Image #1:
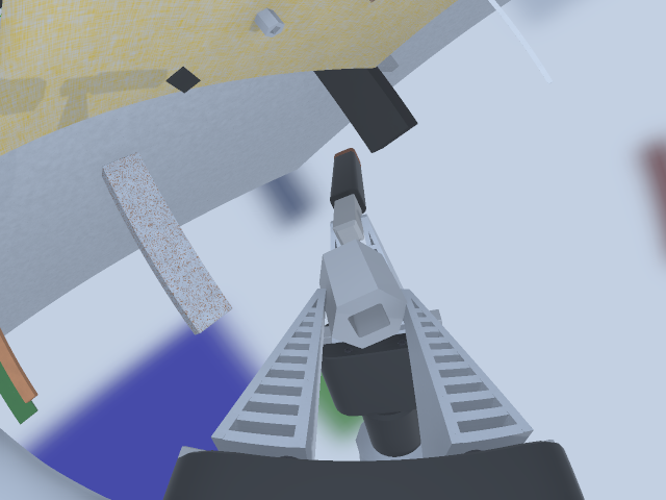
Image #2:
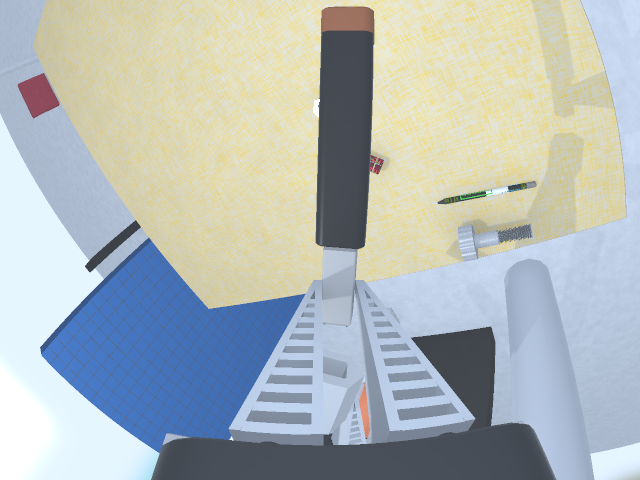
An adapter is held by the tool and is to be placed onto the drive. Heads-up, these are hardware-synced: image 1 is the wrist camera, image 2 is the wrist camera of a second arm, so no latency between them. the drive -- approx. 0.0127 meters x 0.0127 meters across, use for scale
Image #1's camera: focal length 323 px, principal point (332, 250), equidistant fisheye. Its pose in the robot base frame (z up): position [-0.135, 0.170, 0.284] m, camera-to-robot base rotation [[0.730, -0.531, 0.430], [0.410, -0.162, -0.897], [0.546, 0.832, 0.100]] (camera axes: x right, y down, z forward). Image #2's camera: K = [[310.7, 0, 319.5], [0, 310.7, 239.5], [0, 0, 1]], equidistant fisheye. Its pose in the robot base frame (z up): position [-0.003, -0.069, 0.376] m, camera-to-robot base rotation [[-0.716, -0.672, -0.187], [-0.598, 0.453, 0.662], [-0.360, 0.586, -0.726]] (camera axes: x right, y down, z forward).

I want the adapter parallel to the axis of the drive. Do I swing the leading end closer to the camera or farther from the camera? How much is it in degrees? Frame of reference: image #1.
closer, 0.4°
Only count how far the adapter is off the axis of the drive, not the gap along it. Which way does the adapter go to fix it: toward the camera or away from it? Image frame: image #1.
Toward the camera, 1.4 mm.
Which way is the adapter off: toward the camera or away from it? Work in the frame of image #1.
Away from the camera, 1.4 mm.
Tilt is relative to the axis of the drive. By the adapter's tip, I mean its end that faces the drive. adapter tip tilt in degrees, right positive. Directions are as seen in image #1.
-12.0
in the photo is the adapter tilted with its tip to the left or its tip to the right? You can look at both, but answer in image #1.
left
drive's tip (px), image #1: (348, 235)
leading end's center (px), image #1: (350, 268)
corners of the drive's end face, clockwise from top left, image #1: (334, 230), (354, 223), (362, 240), (343, 247)
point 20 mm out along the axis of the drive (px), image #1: (348, 258)
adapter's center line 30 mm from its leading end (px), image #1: (367, 315)
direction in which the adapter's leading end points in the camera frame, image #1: [-0.17, -0.53, 0.83]
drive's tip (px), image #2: (337, 319)
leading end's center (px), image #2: (333, 367)
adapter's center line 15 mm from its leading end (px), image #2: (325, 389)
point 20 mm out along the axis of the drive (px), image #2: (334, 355)
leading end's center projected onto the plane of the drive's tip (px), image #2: (336, 321)
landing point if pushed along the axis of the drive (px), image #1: (349, 238)
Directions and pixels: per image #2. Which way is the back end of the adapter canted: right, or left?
It's canted left.
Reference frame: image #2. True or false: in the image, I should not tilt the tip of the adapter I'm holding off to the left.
False
